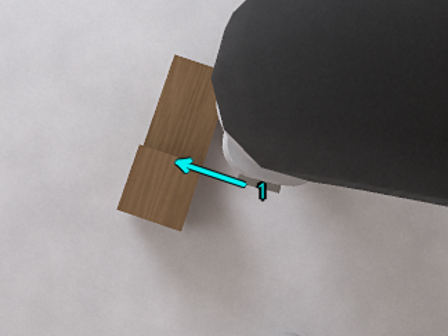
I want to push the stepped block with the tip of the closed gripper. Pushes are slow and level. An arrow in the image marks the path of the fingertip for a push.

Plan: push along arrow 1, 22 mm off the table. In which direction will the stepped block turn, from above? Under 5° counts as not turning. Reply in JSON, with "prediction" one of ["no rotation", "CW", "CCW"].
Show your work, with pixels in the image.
The push goes from (244, 184) to (177, 162).
In the image, it goes mostly left.
The center of mass is at (171, 158).
The push's line passes through the center of mass.
Pushing left, through the center of mass, slides it with almost no turn.
Answer: {"prediction": "no rotation"}
